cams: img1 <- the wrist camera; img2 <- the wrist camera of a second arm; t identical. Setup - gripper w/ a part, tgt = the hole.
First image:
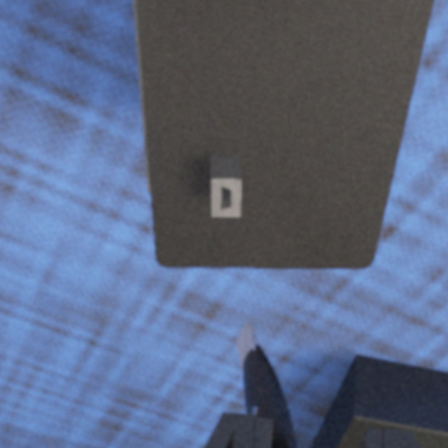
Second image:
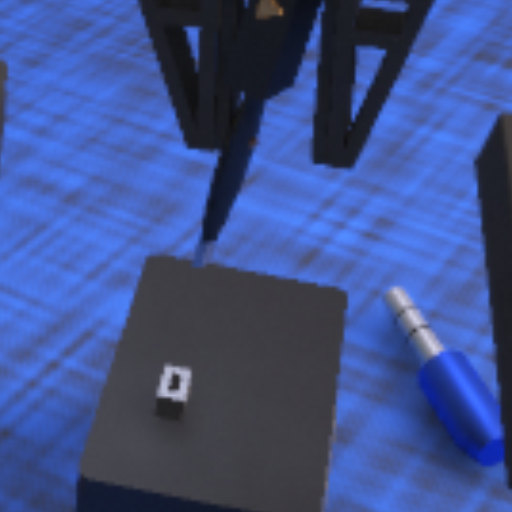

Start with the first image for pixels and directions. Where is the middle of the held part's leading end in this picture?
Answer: (245, 331)

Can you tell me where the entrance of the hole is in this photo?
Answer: (226, 198)

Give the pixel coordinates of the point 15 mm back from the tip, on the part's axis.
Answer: (264, 407)

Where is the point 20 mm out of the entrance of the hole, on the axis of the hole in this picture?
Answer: (231, 291)

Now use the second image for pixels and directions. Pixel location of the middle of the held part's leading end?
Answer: (201, 262)

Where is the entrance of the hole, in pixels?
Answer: (174, 382)

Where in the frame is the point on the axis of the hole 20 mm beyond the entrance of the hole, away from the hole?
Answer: (186, 295)

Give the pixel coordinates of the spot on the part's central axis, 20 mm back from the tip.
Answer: (234, 159)

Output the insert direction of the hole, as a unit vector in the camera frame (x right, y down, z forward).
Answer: [-0.14, 0.82, 0.56]

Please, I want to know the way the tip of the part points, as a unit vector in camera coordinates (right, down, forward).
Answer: [-0.27, 0.83, 0.49]

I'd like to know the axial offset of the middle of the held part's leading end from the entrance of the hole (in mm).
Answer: 27.6 mm

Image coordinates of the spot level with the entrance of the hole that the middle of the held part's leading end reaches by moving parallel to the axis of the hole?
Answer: (184, 386)

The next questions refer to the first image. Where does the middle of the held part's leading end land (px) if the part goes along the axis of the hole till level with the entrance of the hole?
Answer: (236, 200)

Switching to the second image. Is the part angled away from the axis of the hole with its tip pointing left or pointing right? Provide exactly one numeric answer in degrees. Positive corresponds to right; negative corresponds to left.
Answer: -7.9

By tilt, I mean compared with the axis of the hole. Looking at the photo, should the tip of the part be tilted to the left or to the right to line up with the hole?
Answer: To the right.

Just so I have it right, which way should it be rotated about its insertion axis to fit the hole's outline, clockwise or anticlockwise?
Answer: Anticlockwise

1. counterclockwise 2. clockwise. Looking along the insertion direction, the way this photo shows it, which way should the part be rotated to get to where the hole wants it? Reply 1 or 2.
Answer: 1

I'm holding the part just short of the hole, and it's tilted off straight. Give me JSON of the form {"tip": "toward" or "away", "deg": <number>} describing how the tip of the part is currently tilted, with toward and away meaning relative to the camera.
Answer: {"tip": "toward", "deg": 4.6}

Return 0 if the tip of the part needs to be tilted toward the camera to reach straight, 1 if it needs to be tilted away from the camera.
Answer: 1

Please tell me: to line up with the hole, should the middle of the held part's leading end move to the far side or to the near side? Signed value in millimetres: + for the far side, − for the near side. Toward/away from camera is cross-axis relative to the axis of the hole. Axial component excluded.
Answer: +0.6

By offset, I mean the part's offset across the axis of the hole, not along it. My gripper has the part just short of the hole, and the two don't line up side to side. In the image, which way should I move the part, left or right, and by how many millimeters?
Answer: Left, 1.7 mm

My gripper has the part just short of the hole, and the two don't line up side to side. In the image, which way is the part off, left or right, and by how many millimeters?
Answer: Right, 1.7 mm
